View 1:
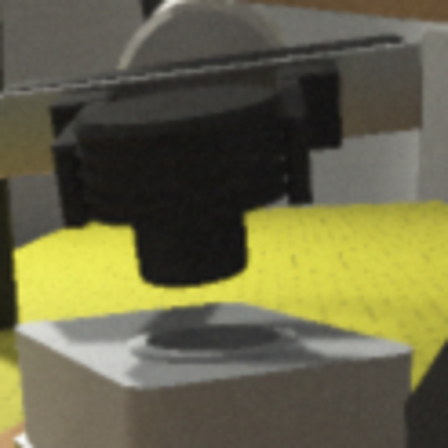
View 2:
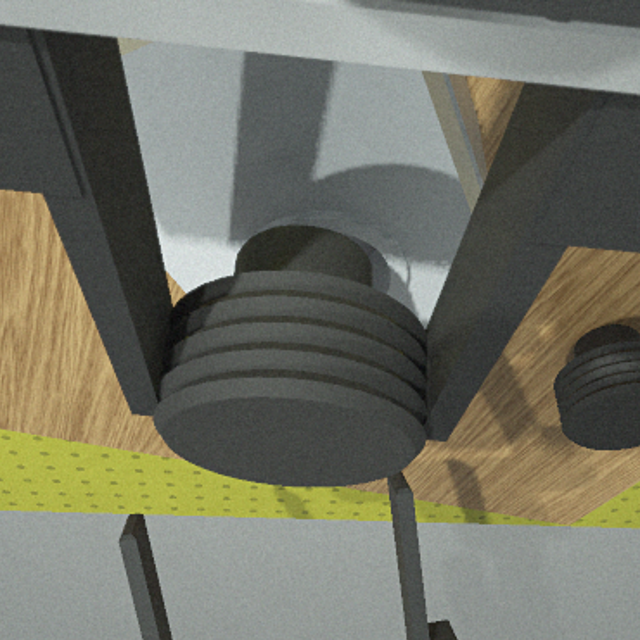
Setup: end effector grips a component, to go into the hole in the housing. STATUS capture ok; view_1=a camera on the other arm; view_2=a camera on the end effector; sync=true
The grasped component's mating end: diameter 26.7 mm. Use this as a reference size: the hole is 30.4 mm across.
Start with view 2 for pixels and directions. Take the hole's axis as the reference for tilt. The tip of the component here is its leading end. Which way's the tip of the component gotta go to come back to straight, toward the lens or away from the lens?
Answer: Away

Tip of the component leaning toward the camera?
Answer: Yes

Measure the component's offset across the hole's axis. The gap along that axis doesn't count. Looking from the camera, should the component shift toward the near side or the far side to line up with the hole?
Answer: Far side

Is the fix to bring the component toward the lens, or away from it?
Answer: Away from the lens, 18.6 mm.

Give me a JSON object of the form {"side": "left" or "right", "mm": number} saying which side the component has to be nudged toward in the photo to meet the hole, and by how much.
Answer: {"side": "right", "mm": 3.7}

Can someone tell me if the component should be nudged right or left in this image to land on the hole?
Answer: It should be nudged right.

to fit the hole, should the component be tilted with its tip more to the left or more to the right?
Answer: left

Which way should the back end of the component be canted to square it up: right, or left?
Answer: It should be canted right.

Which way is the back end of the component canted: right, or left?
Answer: It's canted left.
